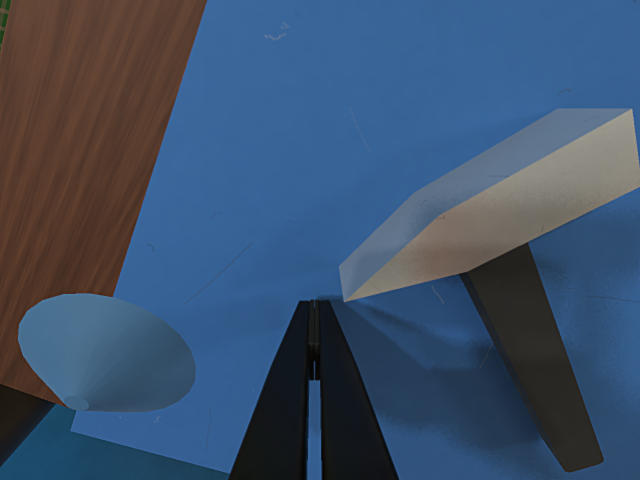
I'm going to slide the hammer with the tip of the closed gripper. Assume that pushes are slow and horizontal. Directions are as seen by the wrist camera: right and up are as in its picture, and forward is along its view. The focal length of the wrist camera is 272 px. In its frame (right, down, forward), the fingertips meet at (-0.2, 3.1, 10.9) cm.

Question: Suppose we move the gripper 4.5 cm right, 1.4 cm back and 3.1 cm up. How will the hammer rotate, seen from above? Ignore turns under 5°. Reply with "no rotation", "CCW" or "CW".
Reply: CW

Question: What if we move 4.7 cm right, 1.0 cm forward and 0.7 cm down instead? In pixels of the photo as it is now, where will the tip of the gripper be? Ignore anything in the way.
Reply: (423, 325)

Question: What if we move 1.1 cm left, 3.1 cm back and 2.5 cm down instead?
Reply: (275, 434)

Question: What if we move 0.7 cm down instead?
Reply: (314, 334)
